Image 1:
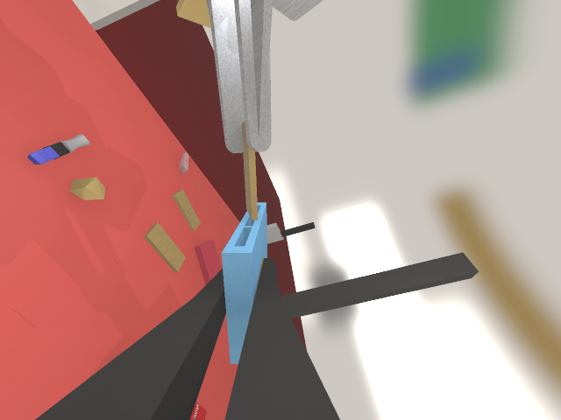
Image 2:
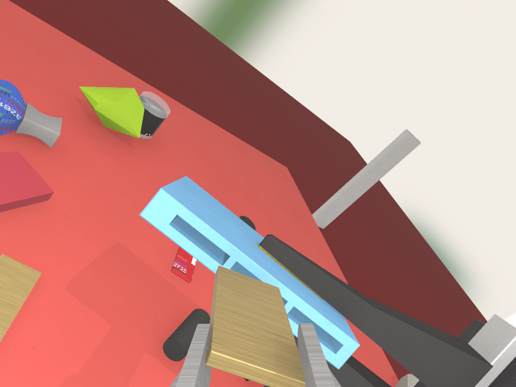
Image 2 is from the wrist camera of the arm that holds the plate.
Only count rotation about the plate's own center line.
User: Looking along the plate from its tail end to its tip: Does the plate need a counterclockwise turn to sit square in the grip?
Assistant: Yes
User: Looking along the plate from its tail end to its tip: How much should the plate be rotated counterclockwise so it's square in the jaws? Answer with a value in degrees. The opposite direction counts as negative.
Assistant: 23
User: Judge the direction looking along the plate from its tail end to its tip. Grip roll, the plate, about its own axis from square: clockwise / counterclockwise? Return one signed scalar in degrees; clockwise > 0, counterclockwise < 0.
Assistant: 23
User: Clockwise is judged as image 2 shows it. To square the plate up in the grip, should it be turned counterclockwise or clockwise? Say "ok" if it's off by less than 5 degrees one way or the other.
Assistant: Counterclockwise
